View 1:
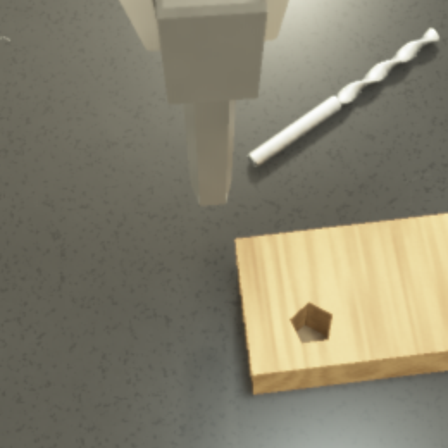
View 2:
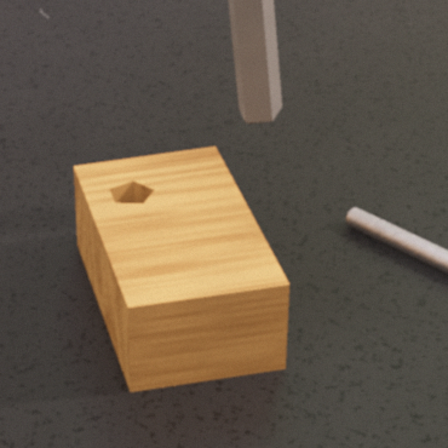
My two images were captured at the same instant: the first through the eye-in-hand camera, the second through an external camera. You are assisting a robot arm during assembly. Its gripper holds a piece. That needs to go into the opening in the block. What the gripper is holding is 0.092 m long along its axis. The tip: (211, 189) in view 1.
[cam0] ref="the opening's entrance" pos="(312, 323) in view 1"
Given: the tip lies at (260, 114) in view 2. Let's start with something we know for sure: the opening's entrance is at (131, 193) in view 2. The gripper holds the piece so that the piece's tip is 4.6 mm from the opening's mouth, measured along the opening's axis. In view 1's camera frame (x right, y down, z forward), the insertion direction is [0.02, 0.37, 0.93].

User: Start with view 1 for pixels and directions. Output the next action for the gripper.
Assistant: Tilt the piece's back end 3 deg to the left and 7 deg further from the camera, pivoting on its tip. Shift the piece 25 mm to the right and 34 mm nearer to the camera. Then guide it straight in.
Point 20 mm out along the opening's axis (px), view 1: (317, 297)
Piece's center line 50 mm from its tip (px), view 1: (210, 99)
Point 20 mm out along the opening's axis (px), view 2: (129, 118)
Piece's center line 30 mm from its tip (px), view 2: (250, 6)
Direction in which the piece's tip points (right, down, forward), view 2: [0.18, 0.75, 0.64]
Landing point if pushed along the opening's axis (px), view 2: (259, 130)
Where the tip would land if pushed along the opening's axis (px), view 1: (212, 197)

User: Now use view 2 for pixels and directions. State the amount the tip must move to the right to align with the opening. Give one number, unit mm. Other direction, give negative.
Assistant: -31

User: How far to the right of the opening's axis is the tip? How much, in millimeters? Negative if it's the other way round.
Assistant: 31
